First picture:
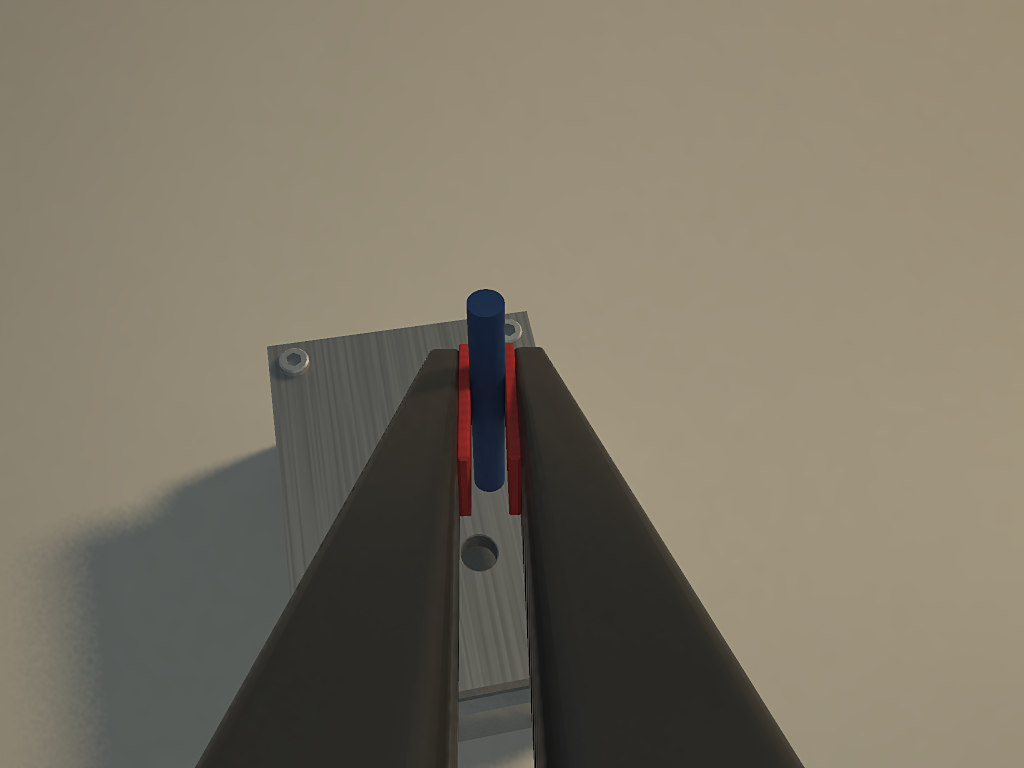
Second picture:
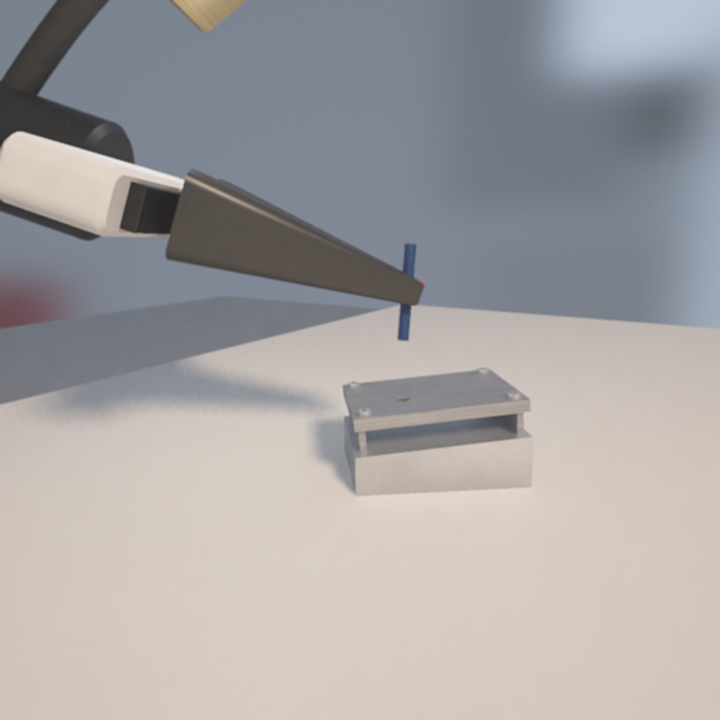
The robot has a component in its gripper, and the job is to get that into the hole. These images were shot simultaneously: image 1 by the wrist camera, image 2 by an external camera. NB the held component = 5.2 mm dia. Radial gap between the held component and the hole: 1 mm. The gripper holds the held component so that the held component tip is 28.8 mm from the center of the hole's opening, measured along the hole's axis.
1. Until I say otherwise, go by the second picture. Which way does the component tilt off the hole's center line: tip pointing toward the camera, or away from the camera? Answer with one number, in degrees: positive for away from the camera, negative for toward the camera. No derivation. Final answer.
-2.7
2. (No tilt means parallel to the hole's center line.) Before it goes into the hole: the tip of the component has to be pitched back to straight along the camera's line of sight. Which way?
Away from the lens
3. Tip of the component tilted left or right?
Left
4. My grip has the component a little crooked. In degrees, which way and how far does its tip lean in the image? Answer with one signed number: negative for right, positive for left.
8.2°
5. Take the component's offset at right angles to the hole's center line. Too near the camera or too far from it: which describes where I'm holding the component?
Too near the camera.
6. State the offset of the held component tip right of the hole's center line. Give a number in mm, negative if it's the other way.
2
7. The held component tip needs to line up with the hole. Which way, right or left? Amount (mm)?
2 mm left
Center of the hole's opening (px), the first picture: (479,552)
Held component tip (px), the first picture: (489,479)
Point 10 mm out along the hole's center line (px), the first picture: (480,533)
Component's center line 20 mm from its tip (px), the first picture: (487,407)
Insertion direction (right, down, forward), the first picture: [-0.05, 0.51, 0.86]
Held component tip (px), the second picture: (403,339)
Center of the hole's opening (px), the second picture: (402,399)
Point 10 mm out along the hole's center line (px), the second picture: (400,379)
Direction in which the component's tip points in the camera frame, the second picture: [-0.06, 0.98, 0.20]
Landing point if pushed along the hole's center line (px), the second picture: (407,399)
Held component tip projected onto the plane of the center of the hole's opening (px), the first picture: (483,541)
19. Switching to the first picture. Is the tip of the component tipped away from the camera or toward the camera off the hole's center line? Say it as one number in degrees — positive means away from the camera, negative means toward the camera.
-7.9
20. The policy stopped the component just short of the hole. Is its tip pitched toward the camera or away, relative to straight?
Its tip is pitched toward the camera.
